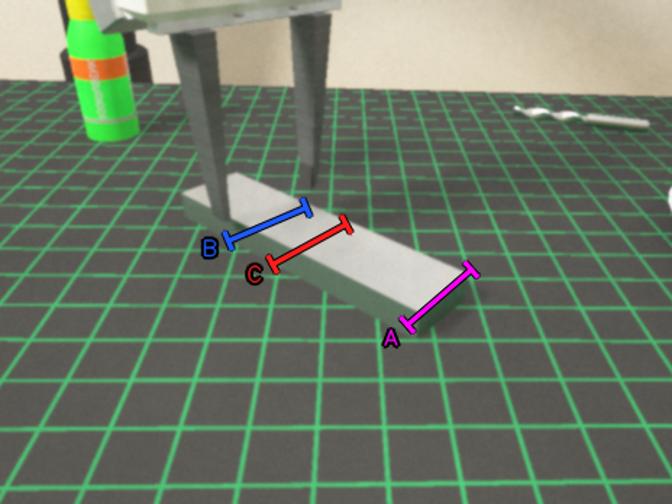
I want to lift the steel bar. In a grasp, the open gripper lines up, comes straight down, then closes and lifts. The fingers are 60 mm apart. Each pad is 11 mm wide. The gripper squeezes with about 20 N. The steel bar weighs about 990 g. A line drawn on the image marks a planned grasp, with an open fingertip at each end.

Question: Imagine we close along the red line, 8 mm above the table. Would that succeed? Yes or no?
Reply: Yes
